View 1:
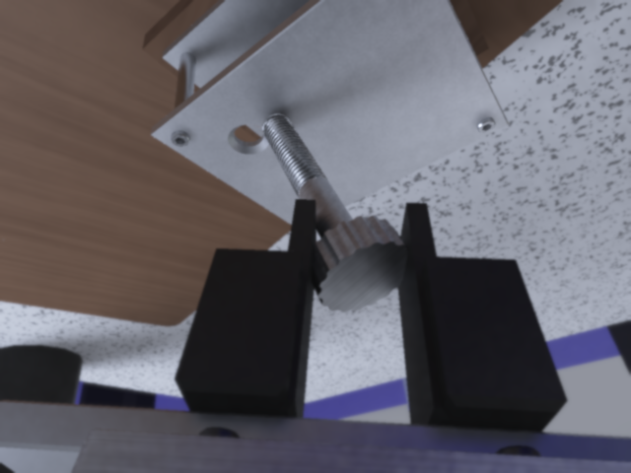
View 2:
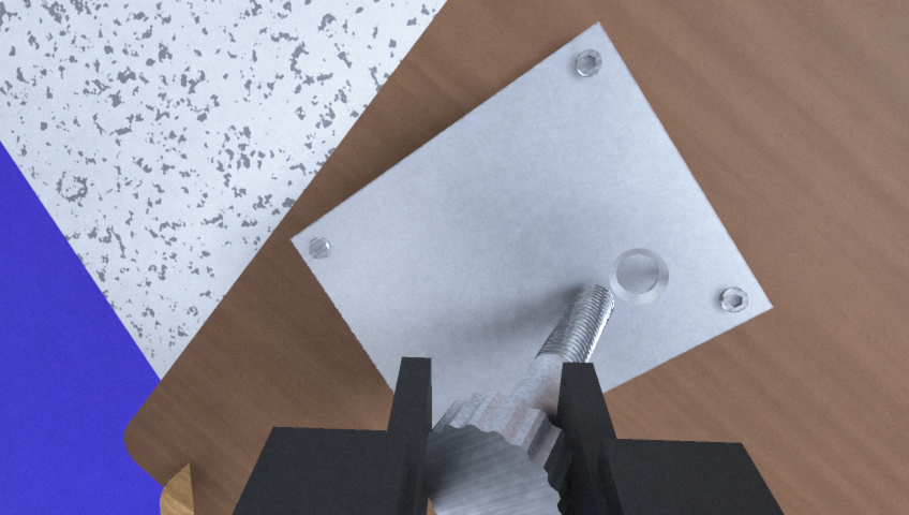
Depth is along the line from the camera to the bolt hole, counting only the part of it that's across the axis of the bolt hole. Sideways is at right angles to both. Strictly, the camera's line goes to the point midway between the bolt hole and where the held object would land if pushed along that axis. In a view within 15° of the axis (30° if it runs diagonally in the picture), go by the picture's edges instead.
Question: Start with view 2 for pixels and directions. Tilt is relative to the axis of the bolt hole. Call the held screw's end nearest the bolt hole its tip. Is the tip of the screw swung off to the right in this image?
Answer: Yes.
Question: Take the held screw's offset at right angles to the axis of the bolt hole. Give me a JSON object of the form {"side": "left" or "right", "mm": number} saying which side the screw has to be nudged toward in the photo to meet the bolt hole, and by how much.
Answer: {"side": "right", "mm": 9.6}
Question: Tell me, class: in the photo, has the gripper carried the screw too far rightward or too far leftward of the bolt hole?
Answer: It has carried it too far leftward.
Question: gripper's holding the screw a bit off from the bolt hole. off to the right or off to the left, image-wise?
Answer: to the left
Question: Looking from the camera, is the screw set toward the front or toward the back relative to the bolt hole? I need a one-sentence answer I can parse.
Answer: It is set toward the back.
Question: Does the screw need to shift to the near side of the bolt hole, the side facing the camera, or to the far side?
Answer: near
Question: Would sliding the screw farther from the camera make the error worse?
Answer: Yes
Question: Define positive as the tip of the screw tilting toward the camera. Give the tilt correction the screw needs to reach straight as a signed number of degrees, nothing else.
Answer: -3
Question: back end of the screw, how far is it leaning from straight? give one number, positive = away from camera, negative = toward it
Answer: +3°
